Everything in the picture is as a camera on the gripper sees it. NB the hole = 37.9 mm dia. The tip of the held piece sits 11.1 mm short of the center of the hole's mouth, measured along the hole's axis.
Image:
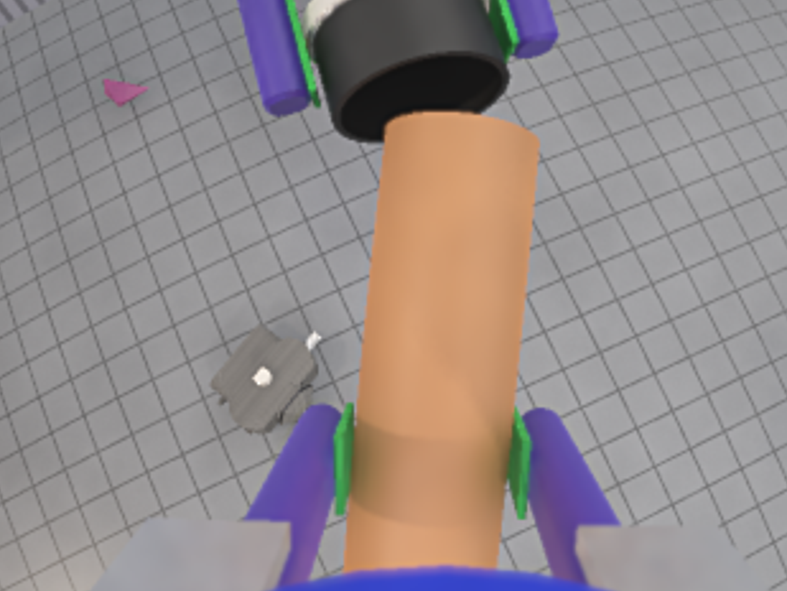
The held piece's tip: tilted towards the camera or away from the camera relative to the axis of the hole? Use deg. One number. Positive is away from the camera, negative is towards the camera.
-5.1
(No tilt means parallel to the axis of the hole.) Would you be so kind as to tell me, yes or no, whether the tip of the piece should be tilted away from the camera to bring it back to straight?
Yes
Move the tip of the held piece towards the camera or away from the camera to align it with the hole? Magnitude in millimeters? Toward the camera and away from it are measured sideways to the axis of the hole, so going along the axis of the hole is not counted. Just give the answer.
towards, 1.2 mm
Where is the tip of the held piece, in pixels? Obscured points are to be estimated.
(462, 137)
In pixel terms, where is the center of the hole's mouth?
(421, 100)
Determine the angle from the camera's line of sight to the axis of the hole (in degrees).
63.6°
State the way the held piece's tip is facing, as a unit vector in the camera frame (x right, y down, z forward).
[0.10, -0.99, -0.10]
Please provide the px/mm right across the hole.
4.5
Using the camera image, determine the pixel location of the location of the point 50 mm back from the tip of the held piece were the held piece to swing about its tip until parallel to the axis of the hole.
(527, 349)
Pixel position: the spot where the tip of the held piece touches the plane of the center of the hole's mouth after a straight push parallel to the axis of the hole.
(449, 95)
